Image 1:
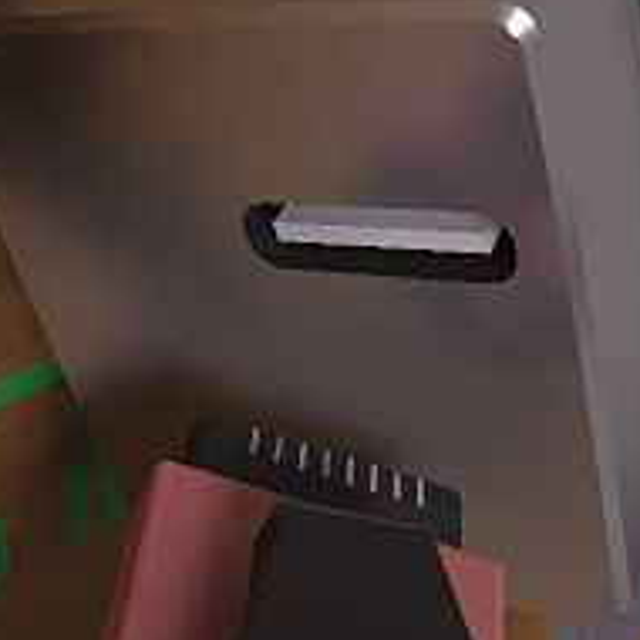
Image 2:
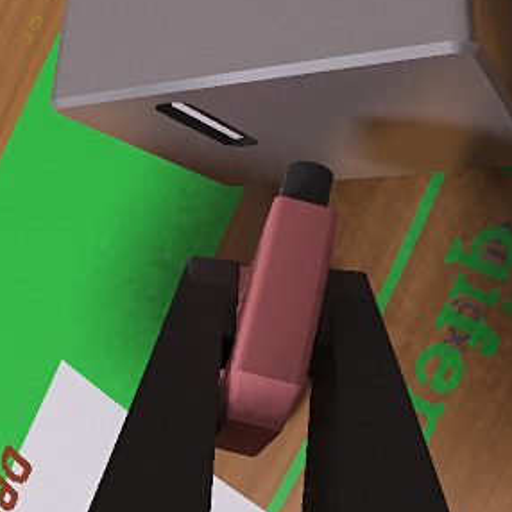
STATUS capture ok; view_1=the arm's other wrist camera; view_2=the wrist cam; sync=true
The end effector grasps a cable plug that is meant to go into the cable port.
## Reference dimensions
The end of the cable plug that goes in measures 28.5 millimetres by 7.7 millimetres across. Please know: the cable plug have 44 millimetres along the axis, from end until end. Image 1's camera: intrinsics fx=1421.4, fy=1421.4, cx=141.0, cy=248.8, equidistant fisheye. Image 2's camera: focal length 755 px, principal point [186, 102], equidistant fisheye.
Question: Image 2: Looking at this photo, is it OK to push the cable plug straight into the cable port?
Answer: No. Tilt the cable plug's tail end 9° to the right and 18° further from the camera, pivoting on its leading end. Turn it 34° anticlockwise, as seen from its tail end. Move the cable plug 17.3 mm to the left and 5.9 mm further from the camera. Then guide it straight in.
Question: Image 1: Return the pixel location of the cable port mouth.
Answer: [375, 242]
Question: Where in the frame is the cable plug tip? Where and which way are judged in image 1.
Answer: [325, 476]
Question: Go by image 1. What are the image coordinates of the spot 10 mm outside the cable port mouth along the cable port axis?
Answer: [334, 308]
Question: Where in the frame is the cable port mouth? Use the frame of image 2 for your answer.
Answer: [209, 126]
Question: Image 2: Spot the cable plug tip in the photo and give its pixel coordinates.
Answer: [298, 202]
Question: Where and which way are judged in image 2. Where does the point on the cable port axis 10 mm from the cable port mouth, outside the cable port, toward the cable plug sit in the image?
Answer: [205, 177]
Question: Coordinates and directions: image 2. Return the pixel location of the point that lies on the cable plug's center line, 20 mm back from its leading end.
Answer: [275, 304]
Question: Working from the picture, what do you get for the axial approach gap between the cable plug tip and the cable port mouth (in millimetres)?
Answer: 14.9
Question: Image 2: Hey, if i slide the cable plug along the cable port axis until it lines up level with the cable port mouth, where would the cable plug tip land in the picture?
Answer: [302, 122]
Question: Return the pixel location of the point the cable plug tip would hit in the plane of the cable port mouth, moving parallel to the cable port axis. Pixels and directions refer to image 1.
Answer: [382, 376]
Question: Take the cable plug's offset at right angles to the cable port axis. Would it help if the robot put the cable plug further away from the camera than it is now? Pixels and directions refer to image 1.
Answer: No
